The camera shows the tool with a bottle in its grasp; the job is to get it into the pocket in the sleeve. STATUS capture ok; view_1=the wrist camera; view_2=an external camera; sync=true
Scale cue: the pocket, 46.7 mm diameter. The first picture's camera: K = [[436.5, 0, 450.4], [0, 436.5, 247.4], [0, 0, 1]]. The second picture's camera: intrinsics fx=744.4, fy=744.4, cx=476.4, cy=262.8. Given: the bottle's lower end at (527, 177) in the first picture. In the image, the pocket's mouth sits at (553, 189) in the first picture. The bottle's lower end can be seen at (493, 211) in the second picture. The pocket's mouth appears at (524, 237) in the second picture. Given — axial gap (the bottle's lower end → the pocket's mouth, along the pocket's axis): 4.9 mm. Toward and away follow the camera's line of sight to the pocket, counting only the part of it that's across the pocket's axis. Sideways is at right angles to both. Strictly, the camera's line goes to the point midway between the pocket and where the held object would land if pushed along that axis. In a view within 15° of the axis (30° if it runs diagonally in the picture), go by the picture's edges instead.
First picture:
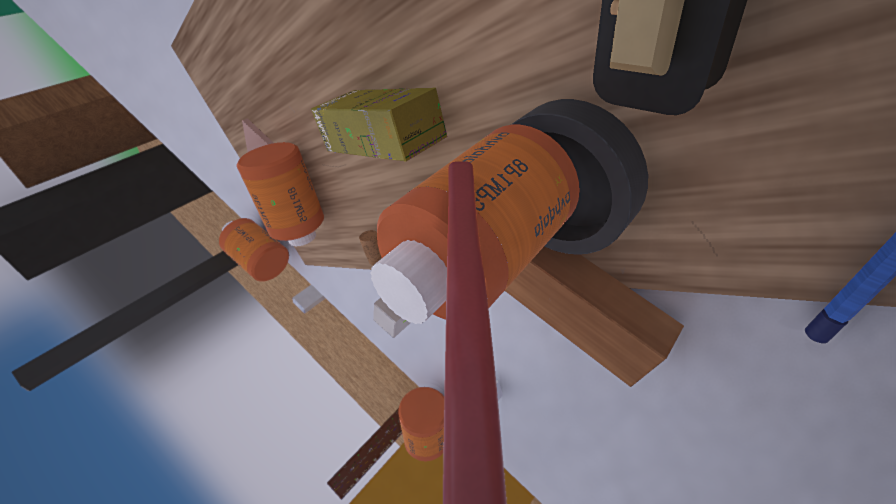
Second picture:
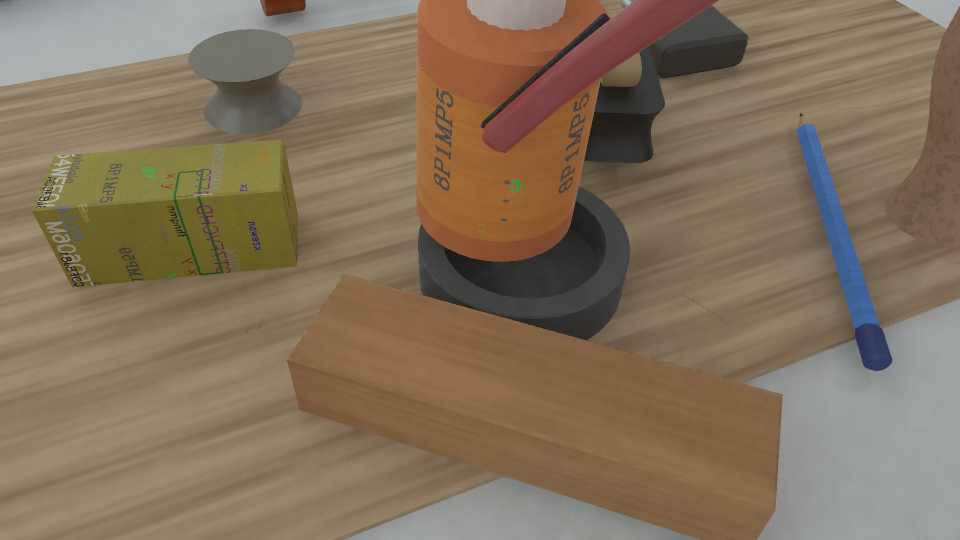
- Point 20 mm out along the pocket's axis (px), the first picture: (525, 214)
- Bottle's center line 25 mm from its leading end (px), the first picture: (491, 209)
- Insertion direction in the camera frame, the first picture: [0.64, -0.53, 0.56]
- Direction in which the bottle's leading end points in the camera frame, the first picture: [0.61, -0.55, 0.57]
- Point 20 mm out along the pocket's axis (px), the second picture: (529, 182)
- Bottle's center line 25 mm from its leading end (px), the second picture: (501, 139)
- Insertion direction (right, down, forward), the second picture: [-0.02, 0.71, 0.71]
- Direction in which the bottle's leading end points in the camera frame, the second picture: [-0.06, 0.70, 0.71]
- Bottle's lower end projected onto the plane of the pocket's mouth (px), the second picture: (493, 224)
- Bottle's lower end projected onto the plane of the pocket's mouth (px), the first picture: (534, 171)

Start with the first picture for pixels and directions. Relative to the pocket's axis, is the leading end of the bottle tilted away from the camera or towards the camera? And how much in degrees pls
1° away

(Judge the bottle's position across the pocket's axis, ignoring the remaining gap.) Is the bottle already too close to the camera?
No

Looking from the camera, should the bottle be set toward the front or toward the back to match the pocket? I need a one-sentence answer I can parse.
It should be set toward the front.

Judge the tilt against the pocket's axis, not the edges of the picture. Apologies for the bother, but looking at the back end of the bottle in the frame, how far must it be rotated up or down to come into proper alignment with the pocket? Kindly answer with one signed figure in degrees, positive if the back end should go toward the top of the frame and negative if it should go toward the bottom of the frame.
+2°

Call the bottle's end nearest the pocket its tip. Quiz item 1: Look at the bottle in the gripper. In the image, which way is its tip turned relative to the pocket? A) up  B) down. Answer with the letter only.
A
